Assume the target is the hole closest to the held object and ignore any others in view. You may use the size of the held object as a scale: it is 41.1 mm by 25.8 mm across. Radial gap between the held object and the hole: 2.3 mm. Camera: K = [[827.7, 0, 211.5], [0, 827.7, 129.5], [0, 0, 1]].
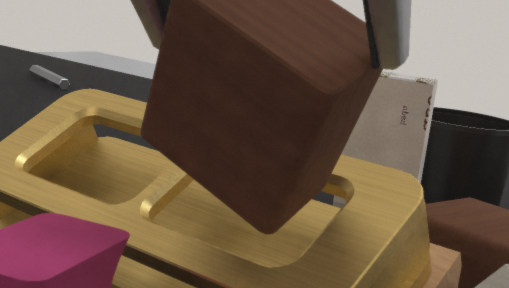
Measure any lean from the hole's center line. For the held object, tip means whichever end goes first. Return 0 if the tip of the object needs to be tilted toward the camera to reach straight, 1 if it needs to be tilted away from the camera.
0
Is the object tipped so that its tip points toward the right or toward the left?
Its tip points toward the left.
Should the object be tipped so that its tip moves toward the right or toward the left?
Its tip should move toward the right.
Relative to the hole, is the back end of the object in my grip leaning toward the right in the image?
Yes
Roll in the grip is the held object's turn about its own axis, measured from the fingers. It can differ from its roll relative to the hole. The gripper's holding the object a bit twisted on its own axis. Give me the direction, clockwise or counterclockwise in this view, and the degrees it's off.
Clockwise, 10°
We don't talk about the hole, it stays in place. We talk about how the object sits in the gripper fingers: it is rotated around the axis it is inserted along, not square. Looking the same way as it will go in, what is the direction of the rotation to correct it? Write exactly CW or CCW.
CCW
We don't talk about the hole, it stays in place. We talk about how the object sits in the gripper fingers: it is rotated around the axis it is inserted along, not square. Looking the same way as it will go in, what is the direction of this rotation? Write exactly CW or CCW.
CW
